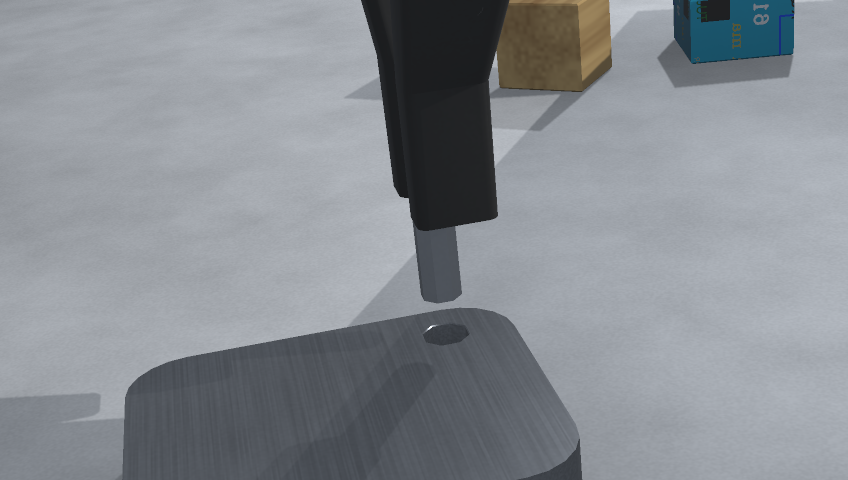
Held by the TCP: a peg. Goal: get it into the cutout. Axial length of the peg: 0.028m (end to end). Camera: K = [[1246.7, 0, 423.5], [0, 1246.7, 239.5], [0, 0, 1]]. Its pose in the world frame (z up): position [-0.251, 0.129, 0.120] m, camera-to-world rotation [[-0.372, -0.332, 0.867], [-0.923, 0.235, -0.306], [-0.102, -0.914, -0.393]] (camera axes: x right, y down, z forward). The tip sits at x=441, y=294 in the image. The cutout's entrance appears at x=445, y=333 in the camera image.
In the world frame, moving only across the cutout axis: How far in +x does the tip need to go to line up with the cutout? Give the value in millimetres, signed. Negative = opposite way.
0.0
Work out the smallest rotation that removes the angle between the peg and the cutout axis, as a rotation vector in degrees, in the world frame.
[0, 0, 0]
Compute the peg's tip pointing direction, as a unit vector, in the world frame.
[0.00, 0.00, -1.00]
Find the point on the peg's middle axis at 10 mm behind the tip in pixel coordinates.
x=435, y=243
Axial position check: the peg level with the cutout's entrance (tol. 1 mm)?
No
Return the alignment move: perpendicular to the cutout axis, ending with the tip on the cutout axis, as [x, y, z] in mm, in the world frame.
[0.0, 0.0, 0.0]
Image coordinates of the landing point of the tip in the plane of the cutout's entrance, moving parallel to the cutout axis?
x=445, y=333
